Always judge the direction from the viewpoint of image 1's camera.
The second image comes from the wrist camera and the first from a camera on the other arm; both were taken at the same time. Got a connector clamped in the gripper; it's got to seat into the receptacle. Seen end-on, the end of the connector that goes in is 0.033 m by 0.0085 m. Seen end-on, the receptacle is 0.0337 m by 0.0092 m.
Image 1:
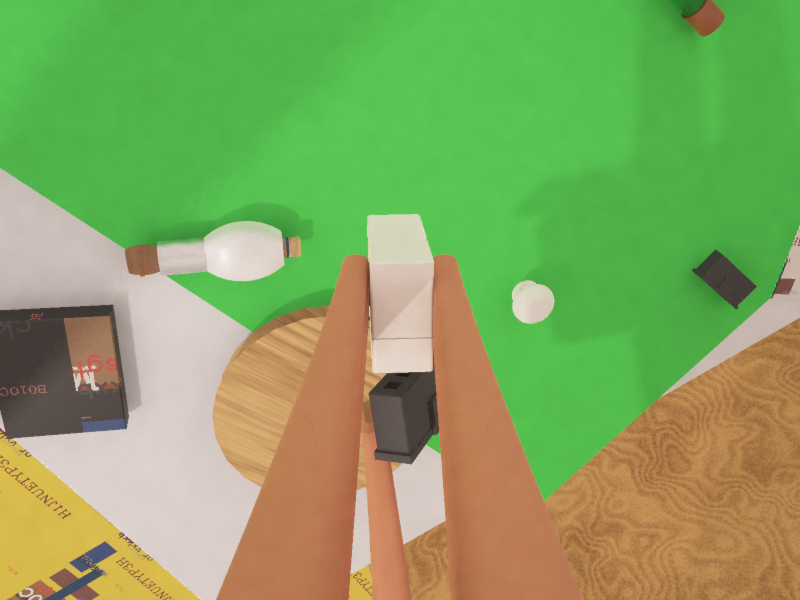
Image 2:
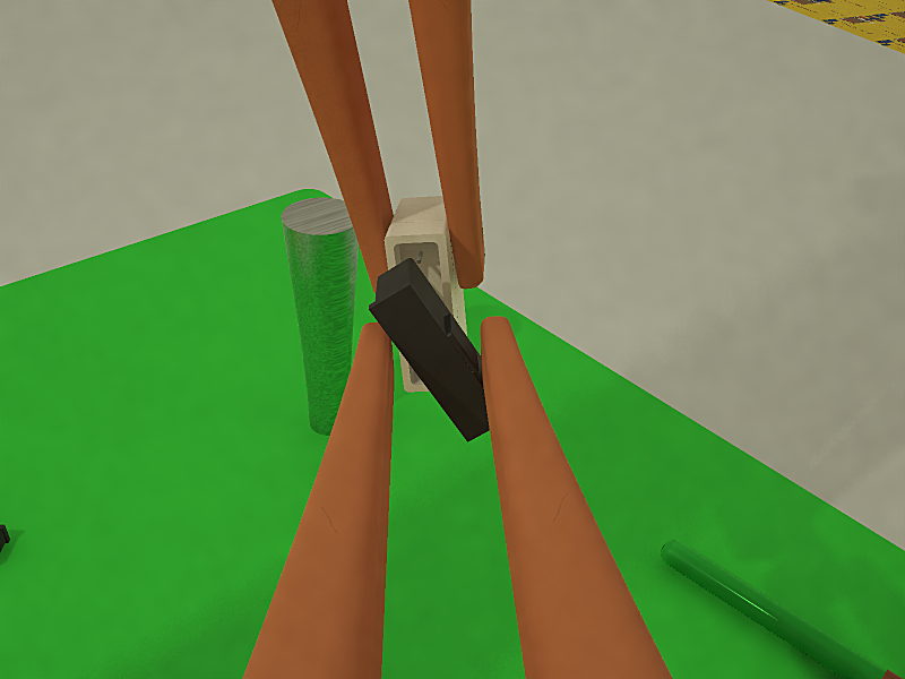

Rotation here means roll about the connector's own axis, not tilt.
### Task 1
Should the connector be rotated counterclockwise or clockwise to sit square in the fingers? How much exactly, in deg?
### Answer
30° counterclockwise

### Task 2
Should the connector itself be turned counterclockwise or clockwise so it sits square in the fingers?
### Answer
Counterclockwise
